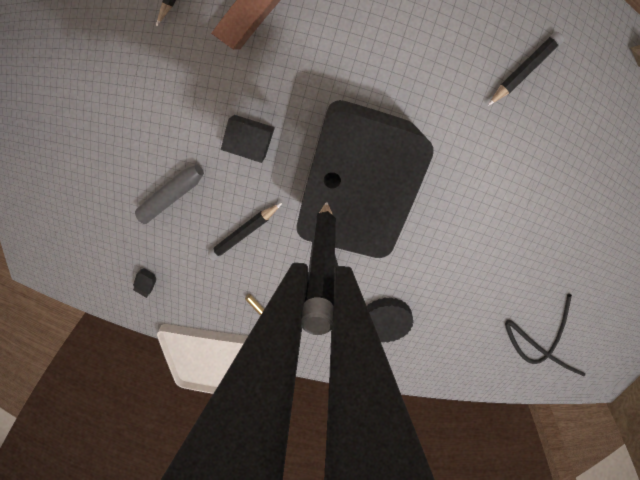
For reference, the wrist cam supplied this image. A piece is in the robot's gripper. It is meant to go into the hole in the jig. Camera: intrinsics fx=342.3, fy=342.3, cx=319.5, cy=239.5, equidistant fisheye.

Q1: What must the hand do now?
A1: Shift the piece 2.4 mm right and 2.9 mm away from the camera. Then guide it straight in.
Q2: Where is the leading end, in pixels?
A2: [326, 203]
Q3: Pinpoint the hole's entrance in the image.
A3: [332, 180]
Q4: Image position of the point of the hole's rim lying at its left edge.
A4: [323, 179]
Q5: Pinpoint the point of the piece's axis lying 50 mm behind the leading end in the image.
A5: [322, 257]
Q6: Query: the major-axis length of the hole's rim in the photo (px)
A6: 17 px
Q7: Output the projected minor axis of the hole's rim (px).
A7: 16 px
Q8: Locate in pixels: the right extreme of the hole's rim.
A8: [340, 181]
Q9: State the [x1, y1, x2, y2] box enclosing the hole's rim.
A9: [323, 172, 340, 188]
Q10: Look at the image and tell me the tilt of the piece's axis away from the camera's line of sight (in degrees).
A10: 26°
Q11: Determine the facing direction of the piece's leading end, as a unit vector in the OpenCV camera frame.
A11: [0.05, -0.52, 0.85]
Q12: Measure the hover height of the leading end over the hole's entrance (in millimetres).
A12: 39.9 mm
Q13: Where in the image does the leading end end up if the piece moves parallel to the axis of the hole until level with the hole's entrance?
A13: [328, 176]
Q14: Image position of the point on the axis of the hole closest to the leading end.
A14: [330, 208]
